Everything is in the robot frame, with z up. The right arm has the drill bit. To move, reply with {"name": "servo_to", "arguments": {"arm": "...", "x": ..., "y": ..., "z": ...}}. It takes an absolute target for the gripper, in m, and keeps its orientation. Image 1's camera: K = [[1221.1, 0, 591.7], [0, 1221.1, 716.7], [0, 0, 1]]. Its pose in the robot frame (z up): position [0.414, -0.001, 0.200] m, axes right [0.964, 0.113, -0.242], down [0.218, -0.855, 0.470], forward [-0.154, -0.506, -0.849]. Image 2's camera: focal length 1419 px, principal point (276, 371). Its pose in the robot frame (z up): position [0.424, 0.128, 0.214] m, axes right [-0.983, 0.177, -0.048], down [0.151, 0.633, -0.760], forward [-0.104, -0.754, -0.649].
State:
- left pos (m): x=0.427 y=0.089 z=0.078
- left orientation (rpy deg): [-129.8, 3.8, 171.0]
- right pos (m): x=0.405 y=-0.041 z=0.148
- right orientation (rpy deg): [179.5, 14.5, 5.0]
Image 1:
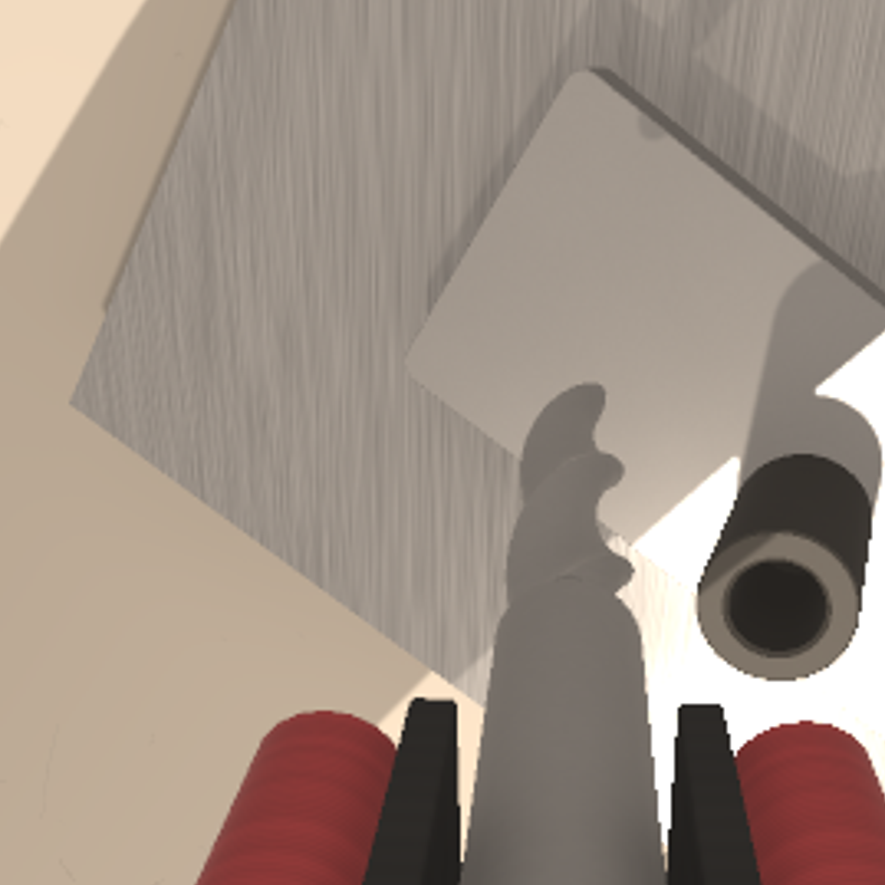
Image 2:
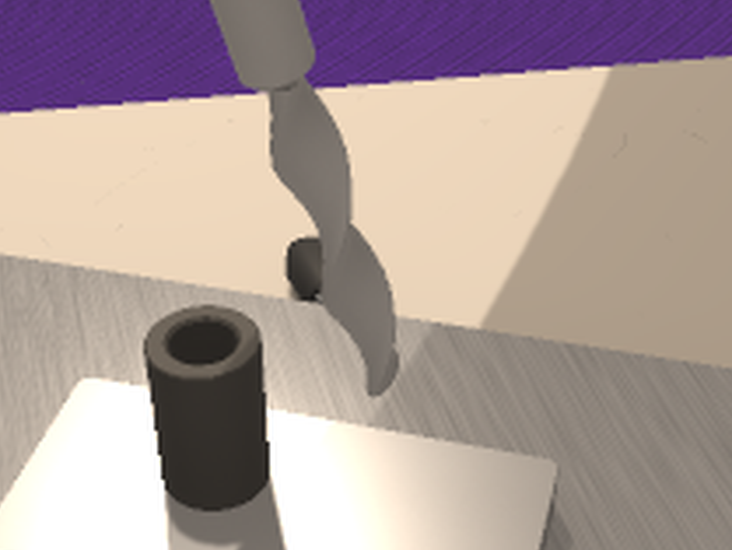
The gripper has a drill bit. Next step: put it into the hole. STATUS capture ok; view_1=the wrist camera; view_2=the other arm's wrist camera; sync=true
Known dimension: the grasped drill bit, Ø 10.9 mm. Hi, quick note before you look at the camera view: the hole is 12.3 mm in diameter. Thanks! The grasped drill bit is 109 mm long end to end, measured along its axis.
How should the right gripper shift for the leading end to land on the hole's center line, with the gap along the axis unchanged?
{"name": "servo_to", "arguments": {"arm": "right", "x": 0.433, "y": -0.061, "z": 0.148}}
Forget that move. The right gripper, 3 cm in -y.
{"name": "servo_to", "arguments": {"arm": "right", "x": 0.405, "y": -0.071, "z": 0.148}}
